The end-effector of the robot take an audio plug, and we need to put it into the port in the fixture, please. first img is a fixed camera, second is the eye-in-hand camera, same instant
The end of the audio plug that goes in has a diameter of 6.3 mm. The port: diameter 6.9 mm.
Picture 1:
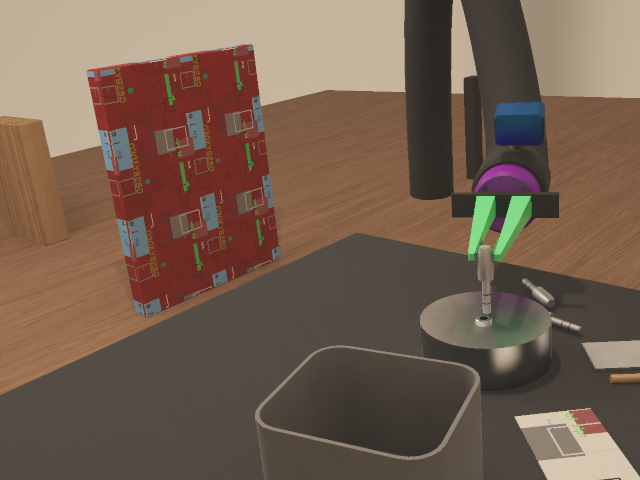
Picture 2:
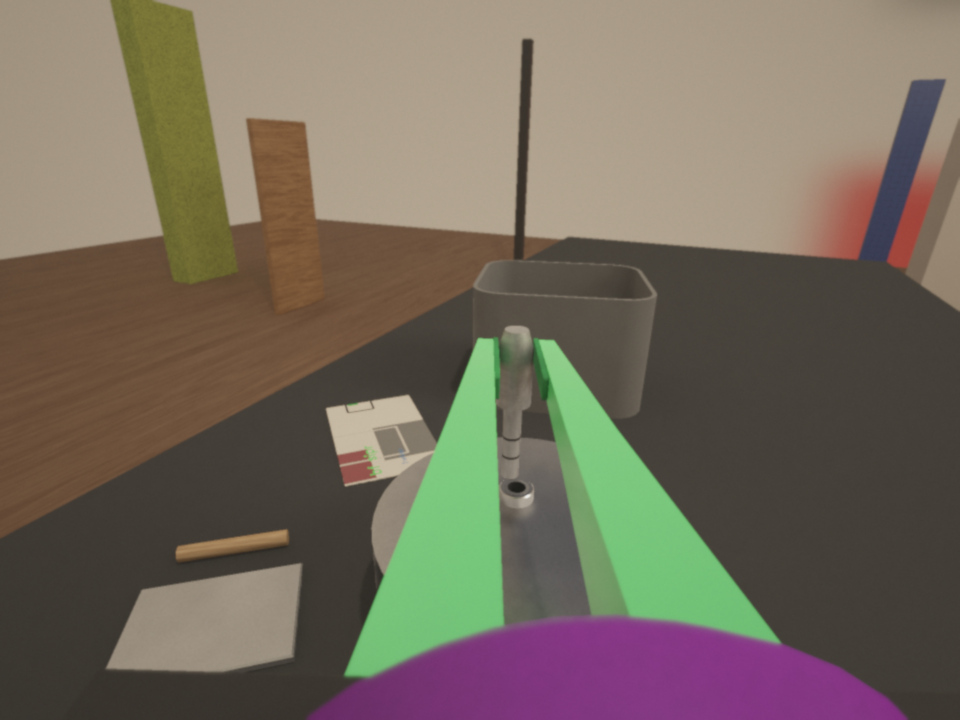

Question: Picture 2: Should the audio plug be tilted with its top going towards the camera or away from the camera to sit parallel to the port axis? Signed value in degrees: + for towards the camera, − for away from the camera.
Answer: 1

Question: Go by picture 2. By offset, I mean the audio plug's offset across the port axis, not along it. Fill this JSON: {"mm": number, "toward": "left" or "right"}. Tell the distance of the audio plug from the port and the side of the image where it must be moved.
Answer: {"mm": 3, "toward": "right"}

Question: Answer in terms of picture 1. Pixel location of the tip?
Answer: [487, 313]

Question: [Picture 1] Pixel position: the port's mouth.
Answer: [483, 318]

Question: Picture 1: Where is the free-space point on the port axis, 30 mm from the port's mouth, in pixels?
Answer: [482, 283]

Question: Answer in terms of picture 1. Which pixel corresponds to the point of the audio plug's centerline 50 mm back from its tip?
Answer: [484, 254]

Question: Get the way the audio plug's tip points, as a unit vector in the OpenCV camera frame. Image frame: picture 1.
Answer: [0.11, 0.93, 0.34]

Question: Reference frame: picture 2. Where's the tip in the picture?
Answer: [509, 476]

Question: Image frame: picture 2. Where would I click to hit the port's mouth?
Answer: [516, 487]

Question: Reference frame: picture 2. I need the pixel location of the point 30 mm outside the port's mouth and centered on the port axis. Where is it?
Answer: [520, 415]

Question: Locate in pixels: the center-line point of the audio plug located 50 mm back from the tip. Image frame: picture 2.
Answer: [515, 348]

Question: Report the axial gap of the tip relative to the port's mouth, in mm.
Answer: 5 mm

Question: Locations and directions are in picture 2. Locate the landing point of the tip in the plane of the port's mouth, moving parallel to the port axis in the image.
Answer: [509, 486]

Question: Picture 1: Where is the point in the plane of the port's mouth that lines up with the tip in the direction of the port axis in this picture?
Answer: [487, 318]
